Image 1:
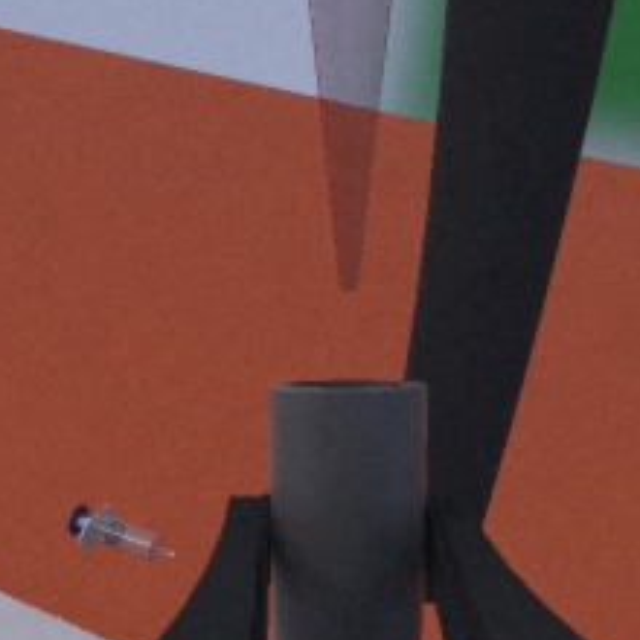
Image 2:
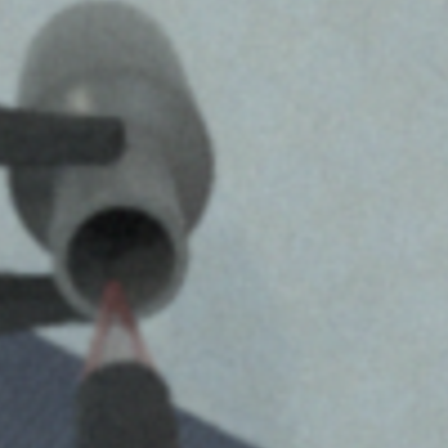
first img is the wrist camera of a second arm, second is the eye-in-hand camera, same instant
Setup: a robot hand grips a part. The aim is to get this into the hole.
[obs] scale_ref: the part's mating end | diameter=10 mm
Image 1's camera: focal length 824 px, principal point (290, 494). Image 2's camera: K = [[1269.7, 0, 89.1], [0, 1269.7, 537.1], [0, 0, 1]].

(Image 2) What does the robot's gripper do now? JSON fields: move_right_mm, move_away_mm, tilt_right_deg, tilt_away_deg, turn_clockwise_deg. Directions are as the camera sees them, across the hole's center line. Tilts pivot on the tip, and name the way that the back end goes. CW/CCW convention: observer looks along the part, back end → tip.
{"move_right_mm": 1.4, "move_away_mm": 0.0, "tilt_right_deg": 0, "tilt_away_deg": 0, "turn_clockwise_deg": 0}
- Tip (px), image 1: (348, 290)
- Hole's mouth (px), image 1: (347, 383)
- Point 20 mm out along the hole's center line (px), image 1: (348, 208)
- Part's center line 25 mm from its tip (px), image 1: (349, 55)
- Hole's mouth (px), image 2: (120, 260)
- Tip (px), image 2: (112, 288)
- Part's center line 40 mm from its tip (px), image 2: (125, 423)
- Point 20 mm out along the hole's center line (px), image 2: (126, 313)
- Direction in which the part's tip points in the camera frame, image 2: [-0.02, -0.52, 0.86]
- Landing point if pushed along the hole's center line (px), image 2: (110, 261)
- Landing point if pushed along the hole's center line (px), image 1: (348, 384)
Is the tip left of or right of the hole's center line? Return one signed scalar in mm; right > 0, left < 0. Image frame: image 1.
0
